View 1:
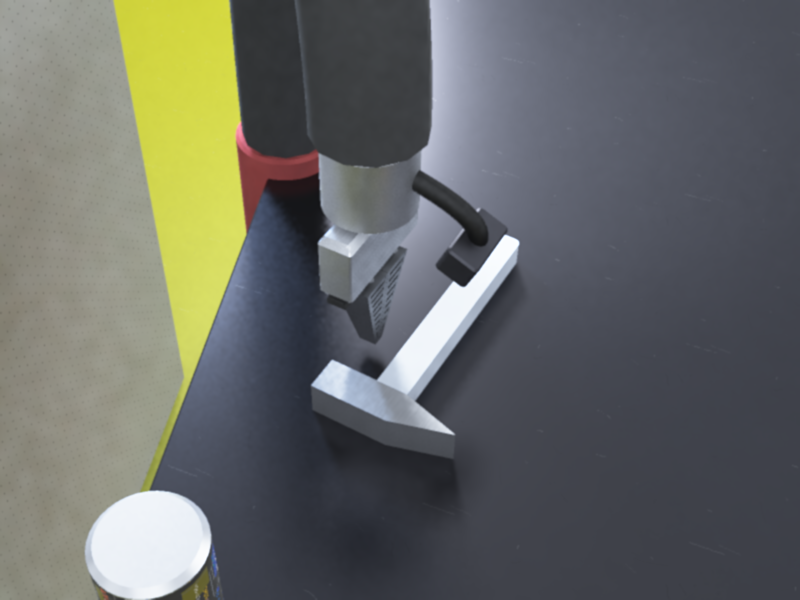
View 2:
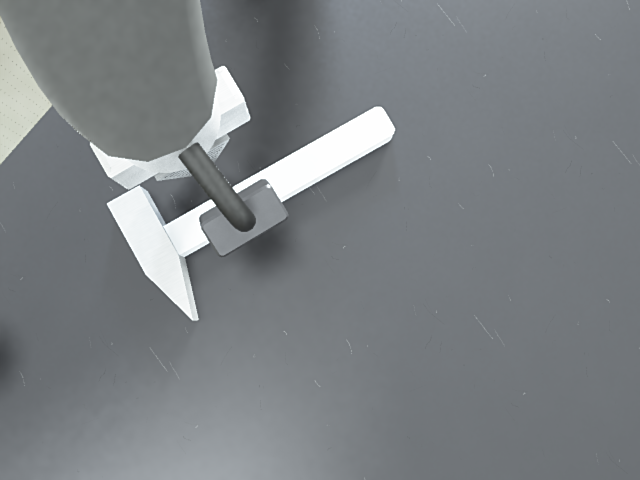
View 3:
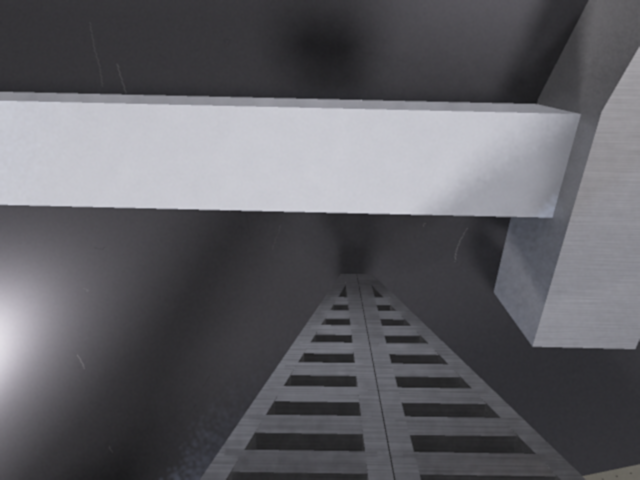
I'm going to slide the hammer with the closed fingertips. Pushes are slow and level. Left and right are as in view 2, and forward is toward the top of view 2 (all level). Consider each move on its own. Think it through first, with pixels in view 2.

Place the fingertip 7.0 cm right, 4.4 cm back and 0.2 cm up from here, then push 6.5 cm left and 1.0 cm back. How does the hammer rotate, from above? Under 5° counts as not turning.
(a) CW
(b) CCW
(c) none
Center of mass: (168, 239)
Path: (290, 220) to (205, 233)
The line of the push goes through the center of mass.
The fingertip meets that side 69° from head-on, so it slides along it, and the force ends up right of the center of mass.
That turns it counterclockwise.
Answer: b

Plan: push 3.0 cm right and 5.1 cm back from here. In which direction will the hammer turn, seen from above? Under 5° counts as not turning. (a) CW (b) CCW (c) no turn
Center of mass: (168, 239)
Path: (200, 164) to (238, 230)
Looking along the push, its line passes 5.0 cm left of the center of mass.
Pushing on the left turns it clockwise.
Answer: a

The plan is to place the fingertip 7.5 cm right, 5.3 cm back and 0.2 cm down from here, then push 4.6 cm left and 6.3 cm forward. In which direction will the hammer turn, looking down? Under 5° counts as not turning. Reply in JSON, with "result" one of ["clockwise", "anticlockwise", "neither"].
Center of mass: (168, 239)
Path: (296, 233) to (238, 152)
Looking along the push, its line passes 8.2 cm right of the center of mass.
Pushing on the right turns it counterclockwise.
Answer: {"result": "anticlockwise"}

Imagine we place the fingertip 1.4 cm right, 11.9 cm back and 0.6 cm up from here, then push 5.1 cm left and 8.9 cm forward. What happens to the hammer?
Center of mass: (168, 239)
Path: (215, 319) to (150, 202)
Looking along the push, its line passes 0.2 cm right of the center of mass.
The fingertip meets that side 74° from head-on, so it slides along it, and the force ends up right of the center of mass.
That turns it counterclockwise.
Answer: It slides, and turns counterclockwise by about 15° (seen from above).

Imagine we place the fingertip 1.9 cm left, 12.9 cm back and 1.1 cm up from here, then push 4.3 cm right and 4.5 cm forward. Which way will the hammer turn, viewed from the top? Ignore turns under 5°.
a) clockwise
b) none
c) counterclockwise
Center of mass: (168, 239)
Path: (170, 332) to (229, 271)
Looking along the push, its line passes 5.2 cm right of the center of mass.
Pushing on the right turns it counterclockwise.
Answer: c
